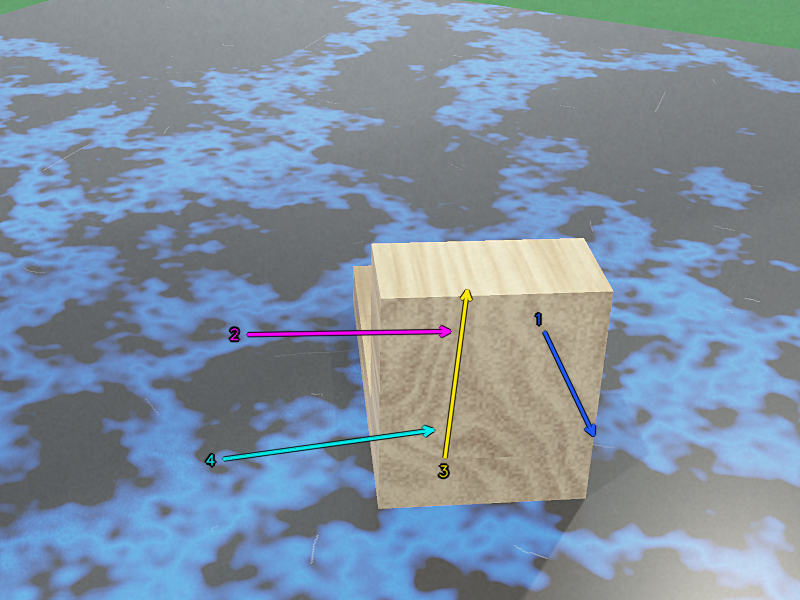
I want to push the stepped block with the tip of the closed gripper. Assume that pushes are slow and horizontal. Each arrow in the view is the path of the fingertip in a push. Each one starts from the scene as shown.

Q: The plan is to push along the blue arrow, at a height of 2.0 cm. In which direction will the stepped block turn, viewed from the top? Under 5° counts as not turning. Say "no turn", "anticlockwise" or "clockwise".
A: clockwise

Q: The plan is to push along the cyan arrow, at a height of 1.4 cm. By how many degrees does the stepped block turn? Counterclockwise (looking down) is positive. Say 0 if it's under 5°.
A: 25

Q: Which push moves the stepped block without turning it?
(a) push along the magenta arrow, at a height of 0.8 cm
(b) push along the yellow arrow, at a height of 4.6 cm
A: (b)
